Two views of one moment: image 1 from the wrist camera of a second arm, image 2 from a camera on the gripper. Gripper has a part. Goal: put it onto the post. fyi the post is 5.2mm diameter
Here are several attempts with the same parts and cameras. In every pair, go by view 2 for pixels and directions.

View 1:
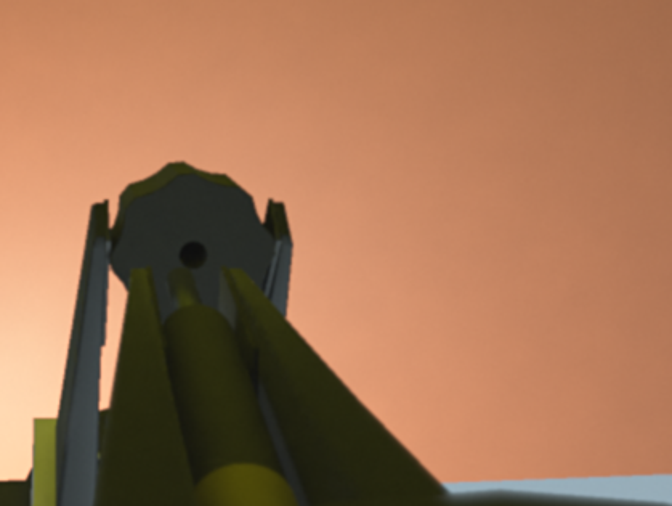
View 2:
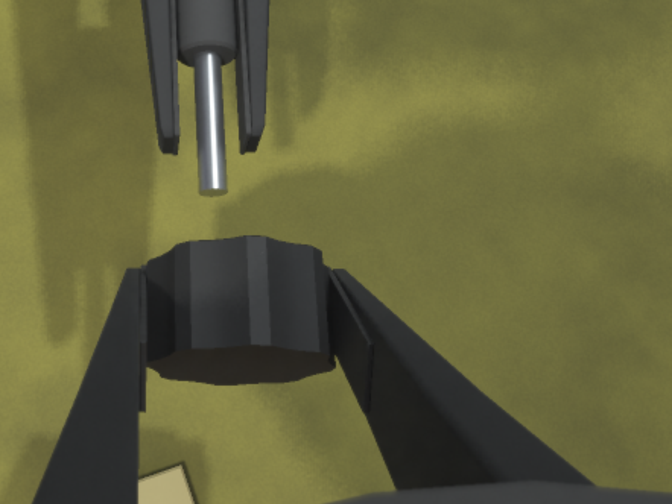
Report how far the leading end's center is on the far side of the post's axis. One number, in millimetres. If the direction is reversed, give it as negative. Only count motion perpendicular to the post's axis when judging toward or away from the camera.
1

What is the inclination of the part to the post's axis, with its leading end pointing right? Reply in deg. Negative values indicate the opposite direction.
1

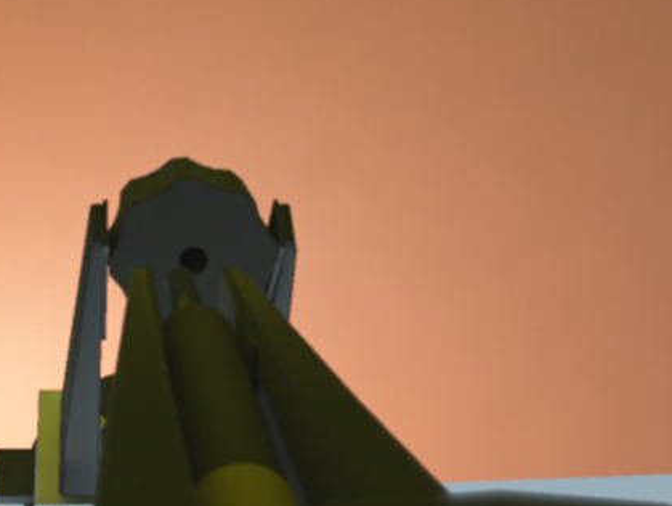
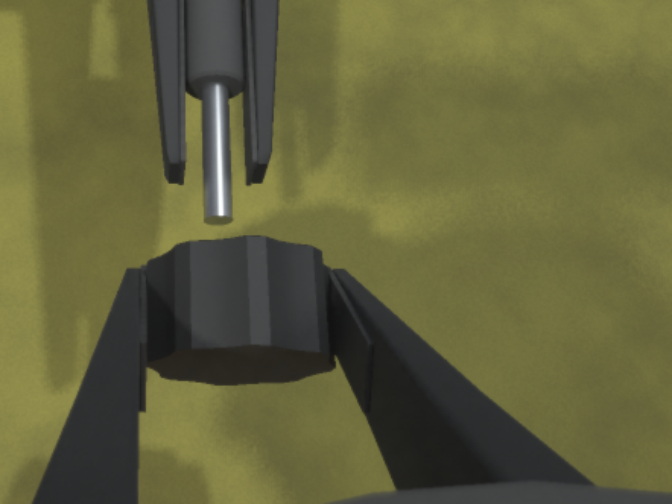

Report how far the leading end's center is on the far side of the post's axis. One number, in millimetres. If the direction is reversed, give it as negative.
1

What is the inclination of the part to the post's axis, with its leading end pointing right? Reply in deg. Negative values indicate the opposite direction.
0

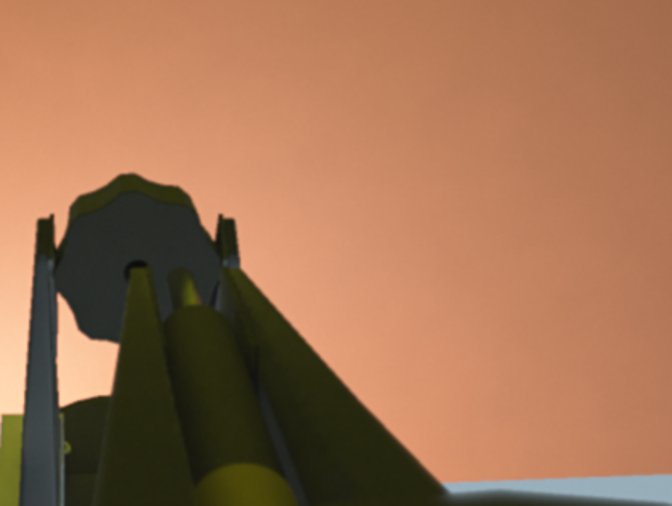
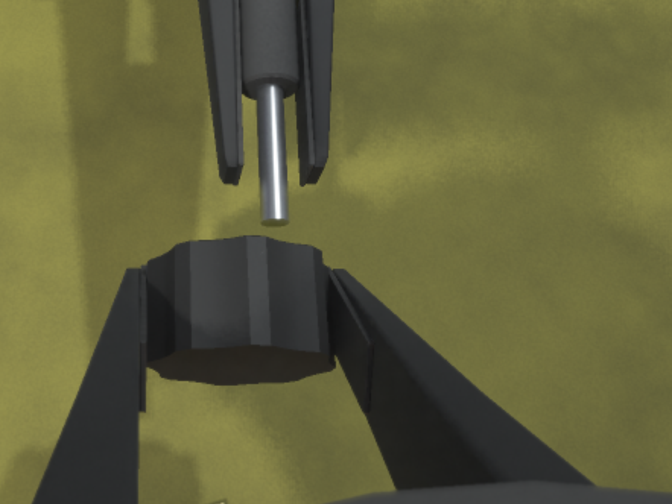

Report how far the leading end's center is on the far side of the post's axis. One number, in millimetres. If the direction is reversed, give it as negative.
-3

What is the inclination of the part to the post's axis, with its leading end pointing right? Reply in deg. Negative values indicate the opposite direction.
0

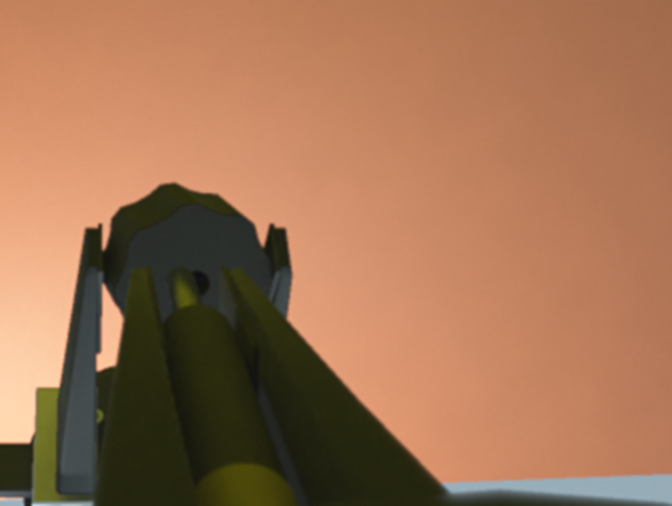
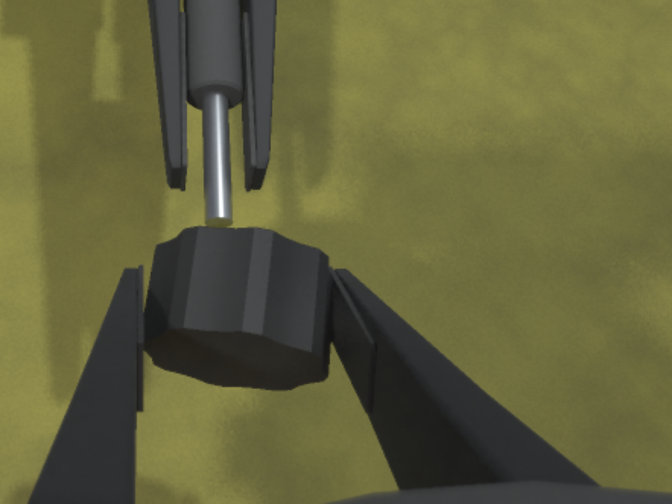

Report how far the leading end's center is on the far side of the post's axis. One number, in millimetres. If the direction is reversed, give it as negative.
-4

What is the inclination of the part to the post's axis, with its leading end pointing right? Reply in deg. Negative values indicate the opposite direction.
9
